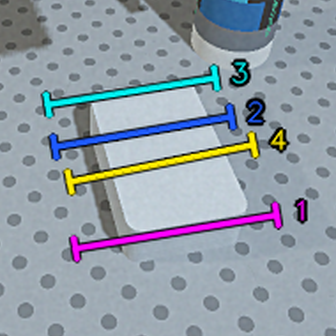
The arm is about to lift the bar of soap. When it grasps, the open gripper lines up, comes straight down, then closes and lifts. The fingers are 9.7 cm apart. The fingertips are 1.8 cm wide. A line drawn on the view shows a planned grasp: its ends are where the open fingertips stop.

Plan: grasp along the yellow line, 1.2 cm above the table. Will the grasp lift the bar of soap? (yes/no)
yes
